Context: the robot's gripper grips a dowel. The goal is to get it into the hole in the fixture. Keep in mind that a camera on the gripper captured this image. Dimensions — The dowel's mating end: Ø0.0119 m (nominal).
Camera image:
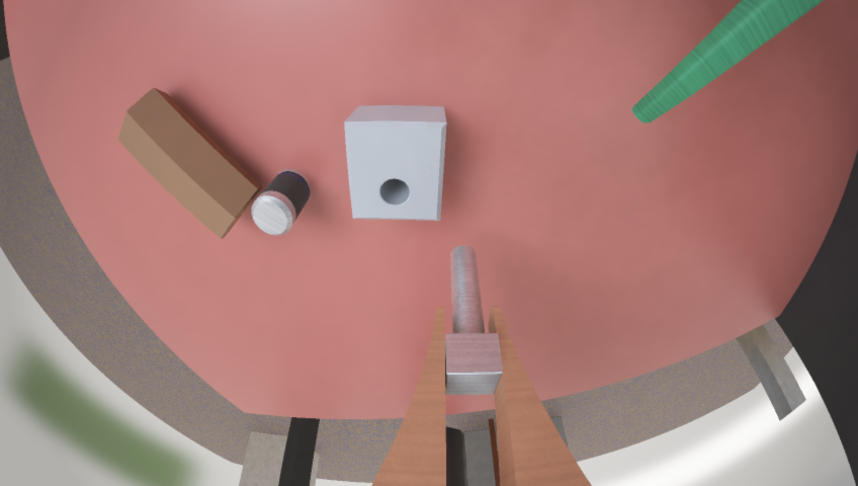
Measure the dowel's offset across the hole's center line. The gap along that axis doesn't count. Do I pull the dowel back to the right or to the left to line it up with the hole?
left
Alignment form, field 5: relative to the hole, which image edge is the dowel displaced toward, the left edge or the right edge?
Right edge
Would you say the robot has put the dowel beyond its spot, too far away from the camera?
Yes
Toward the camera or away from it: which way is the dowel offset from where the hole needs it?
Away
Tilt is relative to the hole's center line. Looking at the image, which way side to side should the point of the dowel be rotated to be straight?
Left
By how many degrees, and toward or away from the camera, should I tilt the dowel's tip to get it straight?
3 degrees, away from the camera.
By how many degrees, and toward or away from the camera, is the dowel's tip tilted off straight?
3 degrees, toward the camera.
